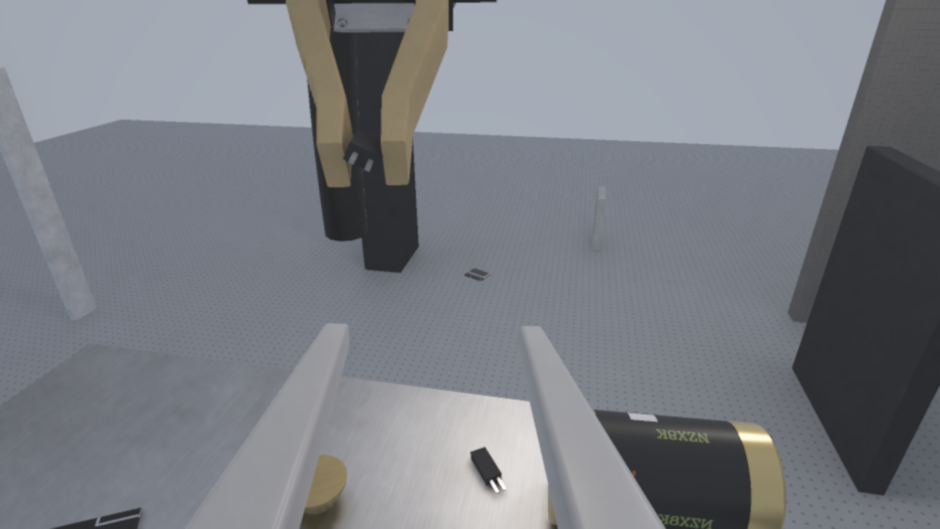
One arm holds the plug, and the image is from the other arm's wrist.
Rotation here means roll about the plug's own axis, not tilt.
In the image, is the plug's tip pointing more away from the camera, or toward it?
toward
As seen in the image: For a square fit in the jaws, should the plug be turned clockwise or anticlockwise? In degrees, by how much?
anticlockwise, 28°
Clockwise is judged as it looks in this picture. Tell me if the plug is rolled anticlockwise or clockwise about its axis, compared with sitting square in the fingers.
clockwise
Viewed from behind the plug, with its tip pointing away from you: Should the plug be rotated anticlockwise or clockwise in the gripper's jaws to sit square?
clockwise
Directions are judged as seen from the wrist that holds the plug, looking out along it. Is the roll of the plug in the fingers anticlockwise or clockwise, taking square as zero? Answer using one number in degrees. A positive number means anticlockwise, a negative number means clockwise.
28
